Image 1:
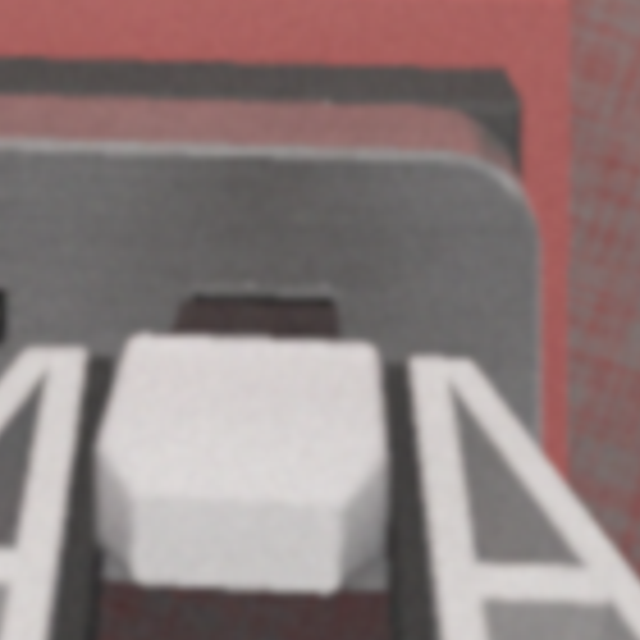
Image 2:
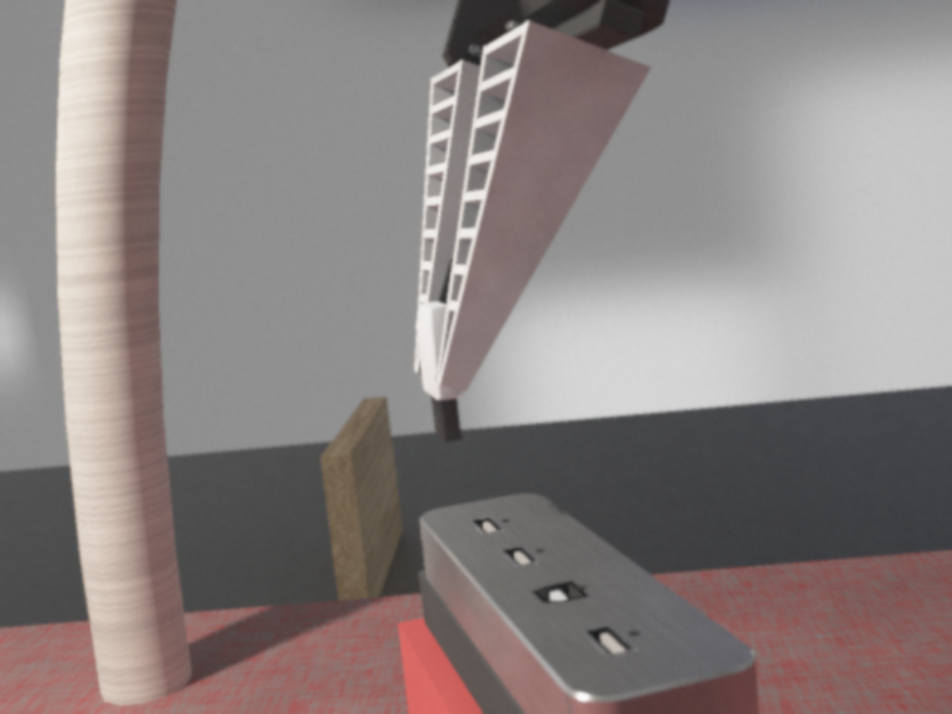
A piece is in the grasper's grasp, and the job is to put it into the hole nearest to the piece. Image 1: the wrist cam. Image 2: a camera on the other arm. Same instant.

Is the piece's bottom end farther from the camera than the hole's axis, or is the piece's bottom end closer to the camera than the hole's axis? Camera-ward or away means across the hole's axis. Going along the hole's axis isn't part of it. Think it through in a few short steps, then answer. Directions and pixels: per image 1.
Image 1: tip at (257, 332), hole at (262, 325)
Image 2: tip at (448, 436), hole at (486, 524)
Let g be the gap along the axis, d the offset away from image 1's camera, and s the offset to the right in image 1
s ≈ -0.3 mm
In image 1 it looks 0.6 mm out along the axis: 0.32 g + 0.95 d = 0.6
In image 2 it looks 24.2 mm out along the axis: 0.95 g + 0.07 d + 0.29 s = 24.2
Solving: g = 26.2 mm, d = -8.2 mm
Answer: closer
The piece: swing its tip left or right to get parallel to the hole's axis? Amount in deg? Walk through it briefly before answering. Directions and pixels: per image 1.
Tip at (257, 332)
30 mm back along its center line: (240, 500)
If it were straight, that would be at (251, 507)
The difference has a component of 11.2 px left
At about 17.09 px/mm, that's 11.2 / 17.09 = 0.7 mm
Its rear end leans asin(0.7 / 30) = 1° that way, so its tip points right
Answer: left, 1°
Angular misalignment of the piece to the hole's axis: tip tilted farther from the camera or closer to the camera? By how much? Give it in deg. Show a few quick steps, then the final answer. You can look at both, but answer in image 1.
If it were straight, the piece would be seen about 19° from end-on
It's seen about 18° from end-on
Its rear end leans 19 - 18 = 1° closer to the camera, so its tip points farther from the camera
Answer: farther, 1°
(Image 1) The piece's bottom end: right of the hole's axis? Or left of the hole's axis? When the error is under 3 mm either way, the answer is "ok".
ok
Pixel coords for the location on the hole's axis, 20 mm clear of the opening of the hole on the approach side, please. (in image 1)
(259, 412)
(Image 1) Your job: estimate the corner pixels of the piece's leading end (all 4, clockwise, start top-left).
(177, 298), (340, 304), (339, 367), (176, 360)
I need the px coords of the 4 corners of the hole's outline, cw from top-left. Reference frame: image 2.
(471, 520), (489, 517), (502, 529), (484, 532)
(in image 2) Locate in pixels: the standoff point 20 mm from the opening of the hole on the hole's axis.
(479, 454)
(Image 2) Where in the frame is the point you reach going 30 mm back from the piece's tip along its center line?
(435, 326)
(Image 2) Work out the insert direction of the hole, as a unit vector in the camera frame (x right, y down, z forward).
[0.10, 0.98, 0.16]
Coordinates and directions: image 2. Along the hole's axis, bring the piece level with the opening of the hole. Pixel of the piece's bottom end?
(458, 530)
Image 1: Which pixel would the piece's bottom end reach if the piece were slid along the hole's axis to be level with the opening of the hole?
(261, 230)
